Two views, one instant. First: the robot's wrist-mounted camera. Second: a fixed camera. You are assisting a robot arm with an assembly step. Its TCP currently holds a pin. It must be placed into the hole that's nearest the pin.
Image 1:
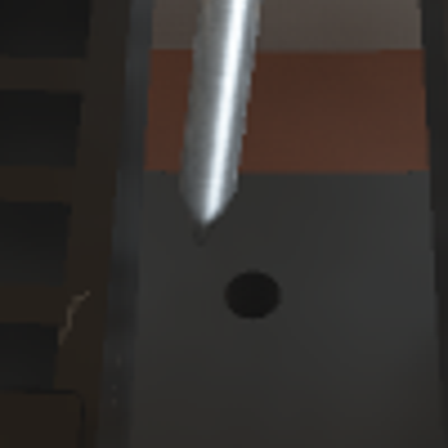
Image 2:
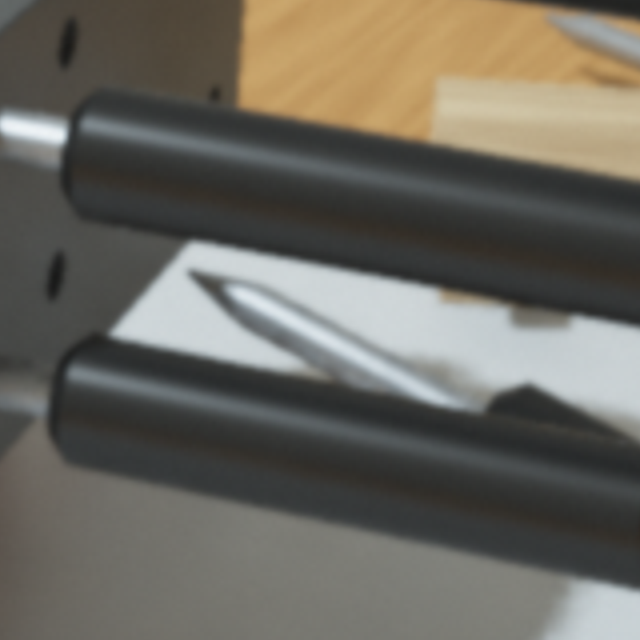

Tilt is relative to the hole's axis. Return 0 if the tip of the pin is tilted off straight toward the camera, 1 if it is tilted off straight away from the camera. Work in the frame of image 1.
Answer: 0

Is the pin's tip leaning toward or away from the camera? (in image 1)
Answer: It's leaning toward the camera.

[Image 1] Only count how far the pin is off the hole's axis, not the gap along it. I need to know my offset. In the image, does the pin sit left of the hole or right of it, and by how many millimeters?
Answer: Left of it, 4.8 mm

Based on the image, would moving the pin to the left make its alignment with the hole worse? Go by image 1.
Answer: Yes

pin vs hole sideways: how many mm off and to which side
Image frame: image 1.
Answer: 4.8 mm, left

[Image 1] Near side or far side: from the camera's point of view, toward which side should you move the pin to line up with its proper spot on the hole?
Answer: Far side

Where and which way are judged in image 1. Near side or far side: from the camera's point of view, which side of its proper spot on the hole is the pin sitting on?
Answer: Near side

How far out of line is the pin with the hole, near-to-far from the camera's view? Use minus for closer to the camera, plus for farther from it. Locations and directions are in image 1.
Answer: -1.0 mm

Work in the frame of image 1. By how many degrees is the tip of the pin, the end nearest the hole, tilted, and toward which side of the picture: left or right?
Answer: 8° to the left

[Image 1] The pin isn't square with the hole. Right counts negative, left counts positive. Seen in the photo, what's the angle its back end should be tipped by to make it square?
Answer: 8°

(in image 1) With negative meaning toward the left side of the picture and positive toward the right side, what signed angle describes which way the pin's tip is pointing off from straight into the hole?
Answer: -8°
